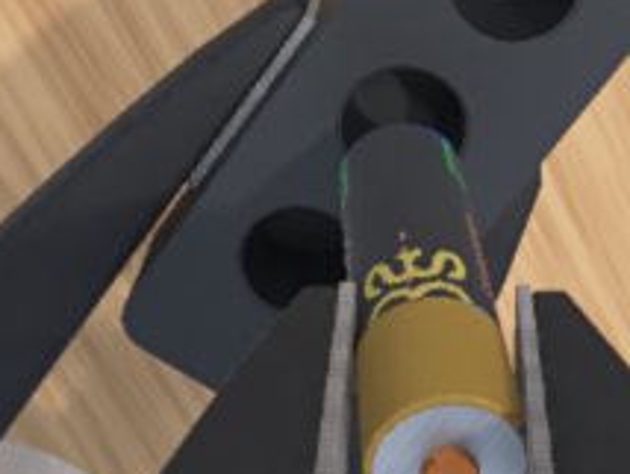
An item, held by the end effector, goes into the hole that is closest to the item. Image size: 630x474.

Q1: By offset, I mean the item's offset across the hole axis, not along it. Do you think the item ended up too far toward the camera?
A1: No
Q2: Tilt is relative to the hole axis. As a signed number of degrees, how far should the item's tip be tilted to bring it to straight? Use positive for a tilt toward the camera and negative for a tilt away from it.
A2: -3°
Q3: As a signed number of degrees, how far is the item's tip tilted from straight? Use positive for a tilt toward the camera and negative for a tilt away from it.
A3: +3°
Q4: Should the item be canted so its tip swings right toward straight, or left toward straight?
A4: Right
